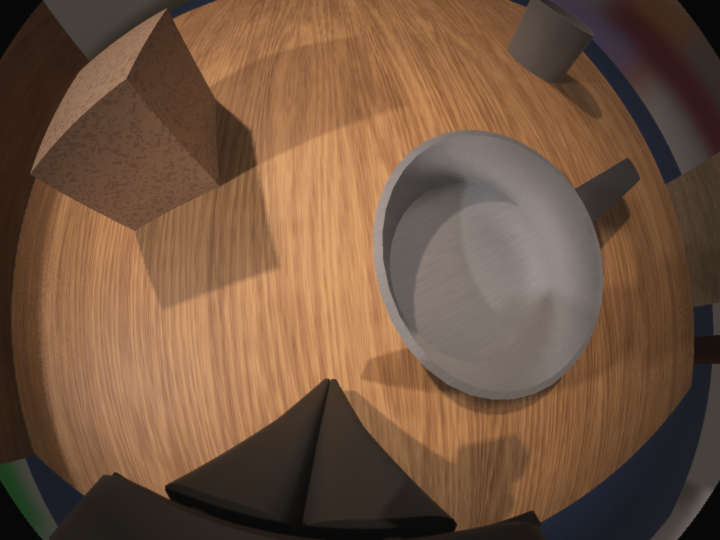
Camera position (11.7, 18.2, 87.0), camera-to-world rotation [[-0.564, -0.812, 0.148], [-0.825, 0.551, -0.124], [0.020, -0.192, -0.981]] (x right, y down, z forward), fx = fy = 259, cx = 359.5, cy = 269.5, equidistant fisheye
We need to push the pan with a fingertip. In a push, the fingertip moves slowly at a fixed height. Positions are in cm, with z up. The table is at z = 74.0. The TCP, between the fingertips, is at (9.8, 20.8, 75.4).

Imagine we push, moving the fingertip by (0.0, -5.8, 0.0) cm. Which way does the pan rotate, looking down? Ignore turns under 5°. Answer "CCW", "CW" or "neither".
neither

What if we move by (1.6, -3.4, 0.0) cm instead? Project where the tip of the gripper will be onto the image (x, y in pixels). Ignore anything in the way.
(374, 316)

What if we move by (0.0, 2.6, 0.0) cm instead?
(284, 413)
